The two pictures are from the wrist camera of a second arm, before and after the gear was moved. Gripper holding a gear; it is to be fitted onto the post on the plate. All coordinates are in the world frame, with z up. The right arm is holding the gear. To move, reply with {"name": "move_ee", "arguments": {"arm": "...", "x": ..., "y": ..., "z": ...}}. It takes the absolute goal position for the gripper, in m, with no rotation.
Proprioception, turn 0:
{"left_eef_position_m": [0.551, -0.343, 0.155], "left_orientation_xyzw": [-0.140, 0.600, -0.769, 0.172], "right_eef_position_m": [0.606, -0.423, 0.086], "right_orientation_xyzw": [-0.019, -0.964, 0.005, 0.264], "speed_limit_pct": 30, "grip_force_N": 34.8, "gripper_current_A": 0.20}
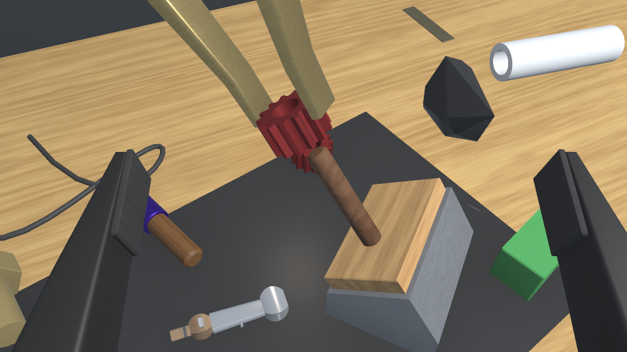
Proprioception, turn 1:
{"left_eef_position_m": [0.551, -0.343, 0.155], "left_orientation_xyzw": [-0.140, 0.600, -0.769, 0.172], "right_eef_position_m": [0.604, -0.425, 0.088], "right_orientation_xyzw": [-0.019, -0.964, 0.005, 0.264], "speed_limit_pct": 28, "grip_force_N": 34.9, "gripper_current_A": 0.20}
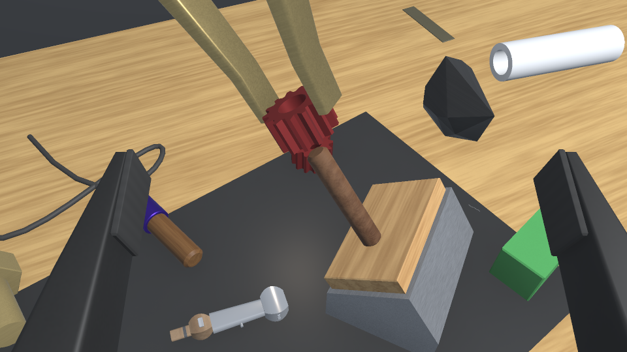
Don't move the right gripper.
{"name": "move_ee", "arguments": {"arm": "right", "x": 0.604, "y": -0.425, "z": 0.088}}
